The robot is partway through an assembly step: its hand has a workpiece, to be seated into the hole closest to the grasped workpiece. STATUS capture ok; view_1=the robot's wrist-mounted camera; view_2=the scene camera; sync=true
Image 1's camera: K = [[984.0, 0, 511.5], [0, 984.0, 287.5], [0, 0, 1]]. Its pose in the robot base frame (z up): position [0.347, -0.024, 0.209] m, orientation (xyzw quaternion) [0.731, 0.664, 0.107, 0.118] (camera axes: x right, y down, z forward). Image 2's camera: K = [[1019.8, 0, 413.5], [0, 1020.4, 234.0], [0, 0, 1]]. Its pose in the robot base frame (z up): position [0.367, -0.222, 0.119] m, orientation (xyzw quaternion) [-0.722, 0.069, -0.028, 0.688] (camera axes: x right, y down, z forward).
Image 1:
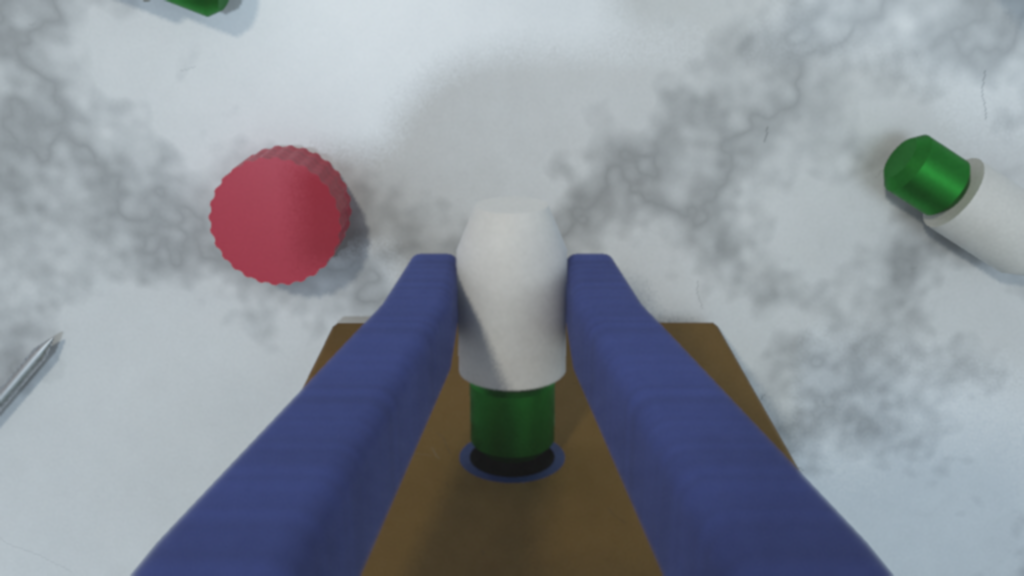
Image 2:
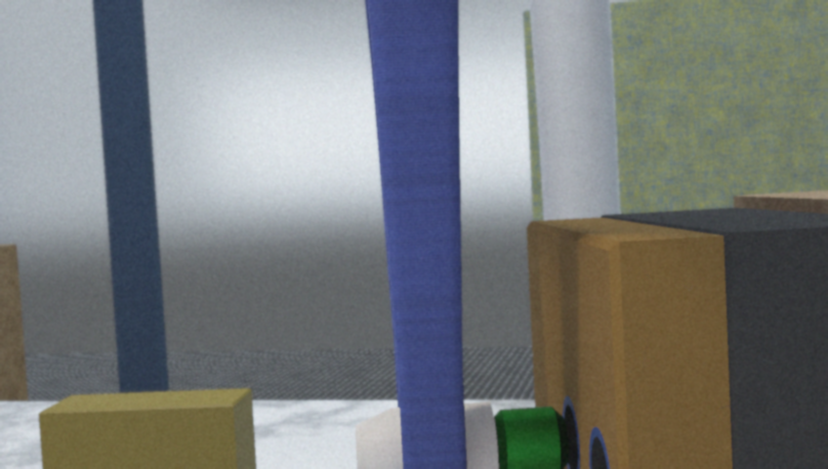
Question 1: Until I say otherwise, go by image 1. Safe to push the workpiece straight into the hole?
Yes. It's lined up and straight, so push it straight in.
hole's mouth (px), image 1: (512, 456)
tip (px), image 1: (512, 448)
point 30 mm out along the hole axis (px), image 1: (511, 279)
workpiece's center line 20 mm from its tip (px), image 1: (512, 332)
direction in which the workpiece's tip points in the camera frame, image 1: [0.00, 0.95, 0.31]
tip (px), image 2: (564, 440)
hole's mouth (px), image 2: (571, 440)
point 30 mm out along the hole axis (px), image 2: (417, 450)
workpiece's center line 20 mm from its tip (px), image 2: (461, 447)
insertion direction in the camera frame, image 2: [1.00, -0.06, 0.04]
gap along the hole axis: 0.14 cm
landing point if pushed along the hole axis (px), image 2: (571, 440)
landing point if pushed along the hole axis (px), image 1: (512, 456)
